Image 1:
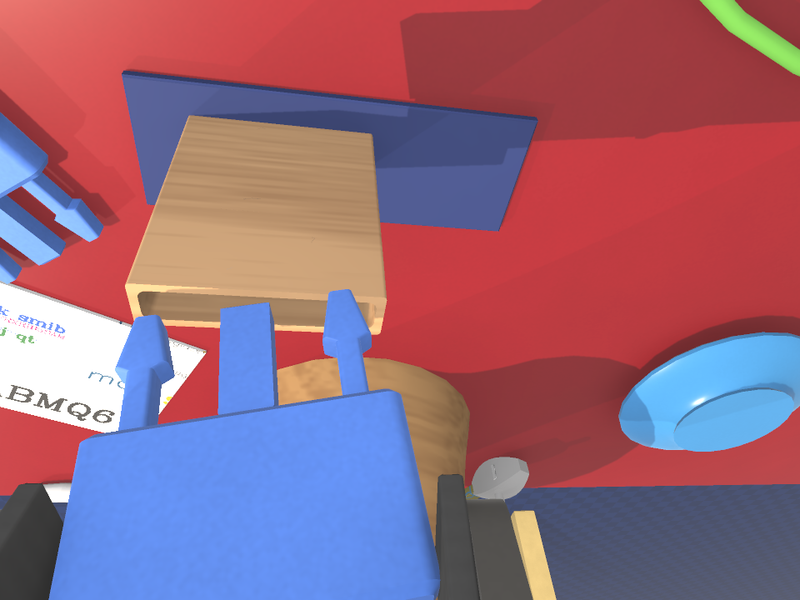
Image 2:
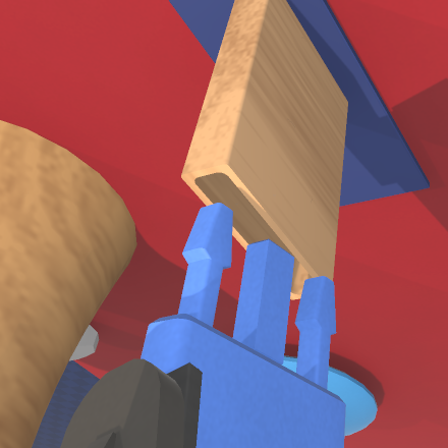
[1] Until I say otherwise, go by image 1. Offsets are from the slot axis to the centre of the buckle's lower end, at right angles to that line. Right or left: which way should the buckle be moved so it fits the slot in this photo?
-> right

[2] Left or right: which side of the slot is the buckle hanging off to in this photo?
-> left

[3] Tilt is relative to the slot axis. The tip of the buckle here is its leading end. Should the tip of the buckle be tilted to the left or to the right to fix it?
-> The tip should be tilted to the right.

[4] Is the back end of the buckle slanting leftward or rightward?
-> It slants rightward.

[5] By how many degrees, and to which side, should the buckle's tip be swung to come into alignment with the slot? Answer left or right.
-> 7 degrees, right

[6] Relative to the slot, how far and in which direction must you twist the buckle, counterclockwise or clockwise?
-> Twist it 9° clockwise.

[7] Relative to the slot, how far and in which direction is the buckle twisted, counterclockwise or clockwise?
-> It's twisted 9° counterclockwise.

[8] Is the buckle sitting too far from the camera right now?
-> No

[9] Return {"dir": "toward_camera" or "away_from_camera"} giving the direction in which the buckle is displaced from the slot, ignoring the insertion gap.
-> {"dir": "toward_camera"}

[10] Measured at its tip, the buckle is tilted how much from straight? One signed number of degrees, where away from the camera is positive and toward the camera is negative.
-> -2°

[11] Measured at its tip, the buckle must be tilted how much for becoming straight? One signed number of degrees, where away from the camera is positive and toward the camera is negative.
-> +2°
